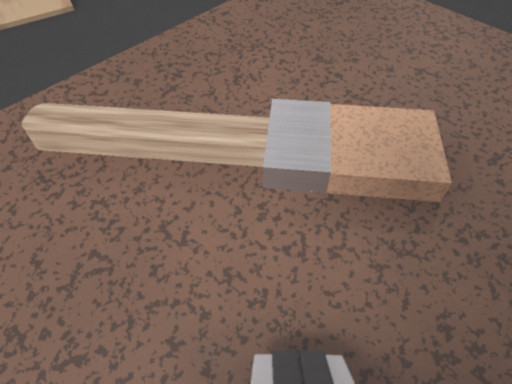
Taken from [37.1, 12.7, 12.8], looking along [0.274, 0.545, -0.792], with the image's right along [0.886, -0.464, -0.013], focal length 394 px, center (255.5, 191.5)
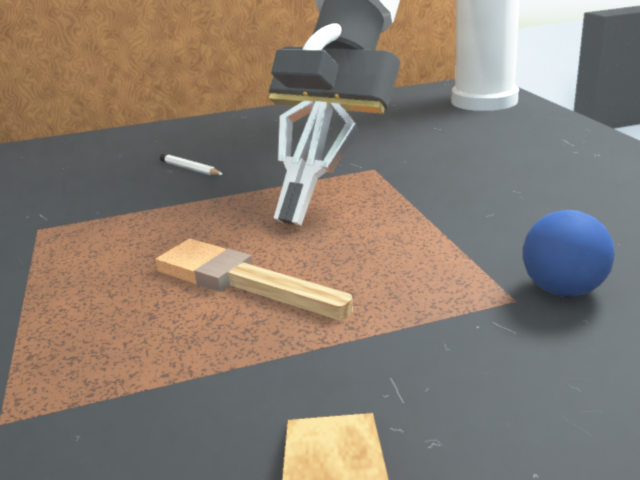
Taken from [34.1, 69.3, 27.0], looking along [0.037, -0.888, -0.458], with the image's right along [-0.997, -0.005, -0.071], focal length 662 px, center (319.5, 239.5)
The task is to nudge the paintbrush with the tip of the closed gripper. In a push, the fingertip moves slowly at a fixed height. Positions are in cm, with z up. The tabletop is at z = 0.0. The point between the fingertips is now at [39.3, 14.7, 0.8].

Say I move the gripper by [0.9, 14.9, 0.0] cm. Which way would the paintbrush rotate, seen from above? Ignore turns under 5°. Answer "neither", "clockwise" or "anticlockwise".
clockwise
